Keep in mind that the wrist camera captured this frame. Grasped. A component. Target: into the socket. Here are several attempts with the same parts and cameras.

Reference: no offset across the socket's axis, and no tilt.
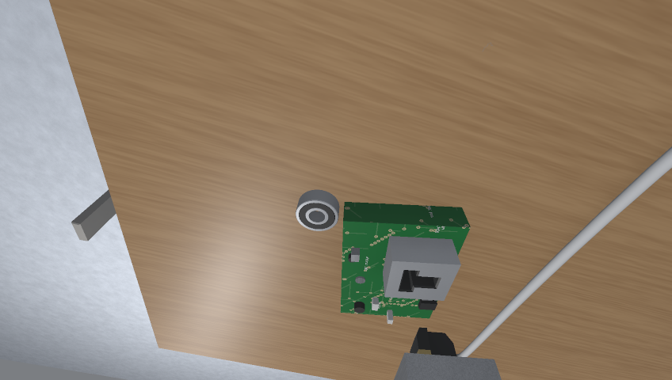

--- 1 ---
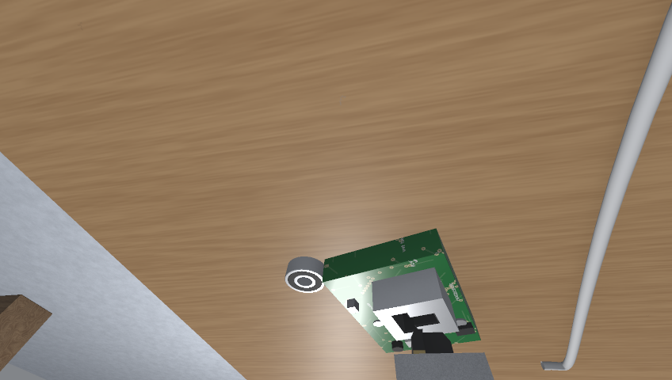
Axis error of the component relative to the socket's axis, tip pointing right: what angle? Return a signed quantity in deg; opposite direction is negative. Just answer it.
-1

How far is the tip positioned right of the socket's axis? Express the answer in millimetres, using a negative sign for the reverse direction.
4

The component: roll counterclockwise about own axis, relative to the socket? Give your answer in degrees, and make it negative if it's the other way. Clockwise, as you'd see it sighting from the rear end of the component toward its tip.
-17

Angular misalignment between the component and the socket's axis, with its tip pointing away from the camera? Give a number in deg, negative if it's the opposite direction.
2
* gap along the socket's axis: 9 mm

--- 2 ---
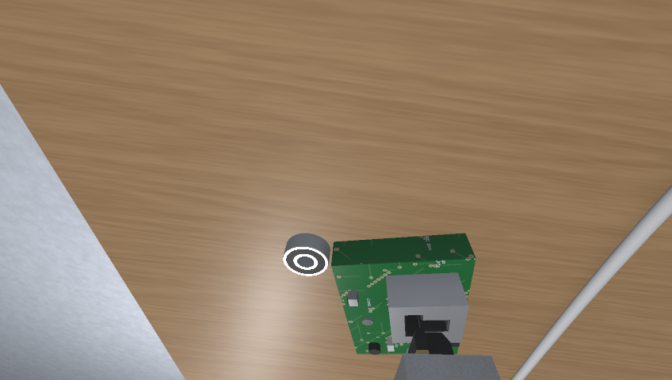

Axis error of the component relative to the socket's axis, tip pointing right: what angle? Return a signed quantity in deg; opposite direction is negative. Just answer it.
-3

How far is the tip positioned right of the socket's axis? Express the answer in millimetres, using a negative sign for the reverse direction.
-1

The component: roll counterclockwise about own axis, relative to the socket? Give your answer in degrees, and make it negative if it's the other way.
-10

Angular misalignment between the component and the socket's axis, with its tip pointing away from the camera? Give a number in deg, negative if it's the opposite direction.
-1
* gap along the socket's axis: 3 mm
